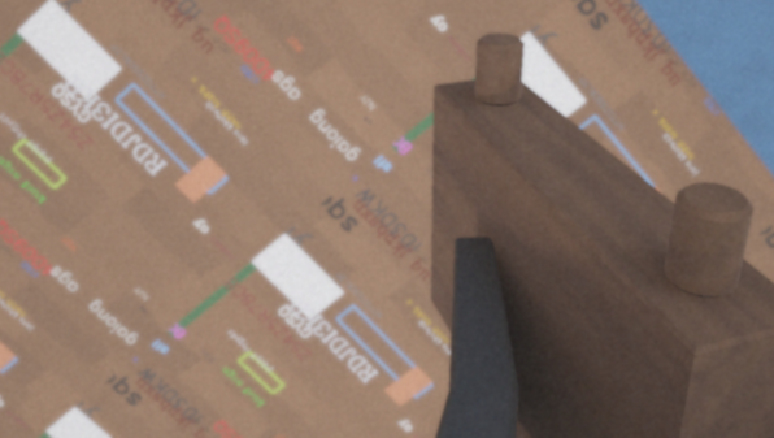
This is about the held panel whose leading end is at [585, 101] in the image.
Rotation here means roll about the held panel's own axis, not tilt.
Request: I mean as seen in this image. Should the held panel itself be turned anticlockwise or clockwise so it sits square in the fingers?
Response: Clockwise
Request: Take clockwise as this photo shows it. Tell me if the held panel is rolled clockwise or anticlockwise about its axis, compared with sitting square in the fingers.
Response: Anticlockwise
